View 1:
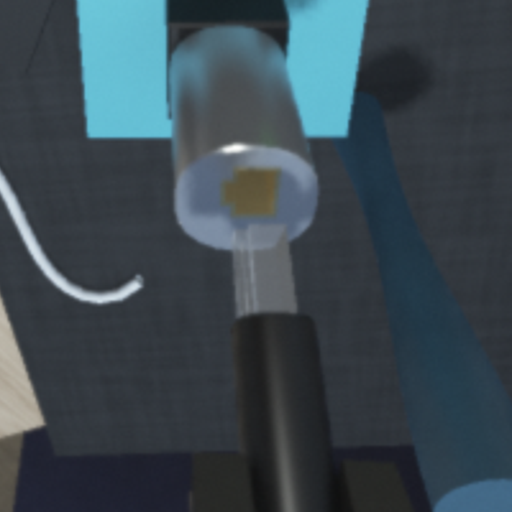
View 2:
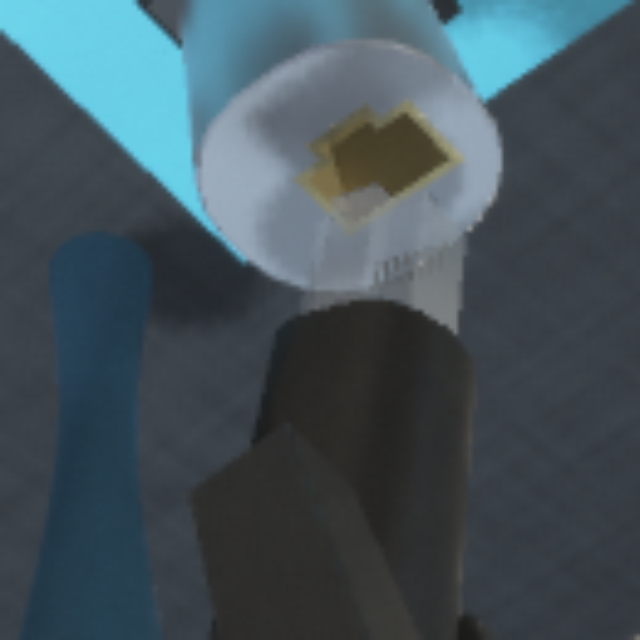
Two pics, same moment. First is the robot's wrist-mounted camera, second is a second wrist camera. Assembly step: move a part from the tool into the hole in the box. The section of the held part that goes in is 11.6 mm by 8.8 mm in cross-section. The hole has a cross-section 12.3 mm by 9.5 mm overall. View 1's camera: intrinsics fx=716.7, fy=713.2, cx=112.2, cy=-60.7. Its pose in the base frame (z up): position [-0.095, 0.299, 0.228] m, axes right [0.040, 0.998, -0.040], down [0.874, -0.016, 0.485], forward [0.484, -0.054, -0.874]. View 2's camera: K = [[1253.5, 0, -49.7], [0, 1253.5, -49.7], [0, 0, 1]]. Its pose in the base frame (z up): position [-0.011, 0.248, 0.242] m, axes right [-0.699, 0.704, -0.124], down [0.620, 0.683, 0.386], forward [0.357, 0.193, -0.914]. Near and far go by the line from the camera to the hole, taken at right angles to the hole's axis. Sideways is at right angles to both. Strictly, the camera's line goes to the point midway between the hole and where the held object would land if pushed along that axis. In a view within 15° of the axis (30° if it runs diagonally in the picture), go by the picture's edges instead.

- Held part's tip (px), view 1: (262, 234)
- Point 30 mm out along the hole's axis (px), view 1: (280, 341)
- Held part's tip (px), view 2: (390, 226)

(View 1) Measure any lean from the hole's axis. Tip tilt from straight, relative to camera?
20° toward the camera.
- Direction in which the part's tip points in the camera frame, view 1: [0.03, -0.76, 0.65]
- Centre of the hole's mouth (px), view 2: (378, 169)
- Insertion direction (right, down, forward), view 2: [0.12, -0.39, 0.91]
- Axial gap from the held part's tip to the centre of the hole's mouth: 9.1 mm

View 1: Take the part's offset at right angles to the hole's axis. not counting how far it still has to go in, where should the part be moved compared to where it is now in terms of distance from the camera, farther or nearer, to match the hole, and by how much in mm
nearer, 0.8 mm

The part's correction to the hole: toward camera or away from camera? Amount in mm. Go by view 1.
Toward camera, 0.8 mm.
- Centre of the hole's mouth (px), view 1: (255, 192)
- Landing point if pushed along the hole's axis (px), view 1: (256, 195)
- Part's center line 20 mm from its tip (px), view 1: (275, 356)
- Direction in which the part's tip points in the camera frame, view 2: [0.36, -0.58, 0.73]
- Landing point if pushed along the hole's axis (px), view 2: (373, 174)
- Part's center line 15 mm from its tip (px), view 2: (372, 353)

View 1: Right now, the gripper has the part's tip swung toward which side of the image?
Right

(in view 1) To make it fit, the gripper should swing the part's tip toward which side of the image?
Left
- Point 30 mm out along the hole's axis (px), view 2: (448, 372)
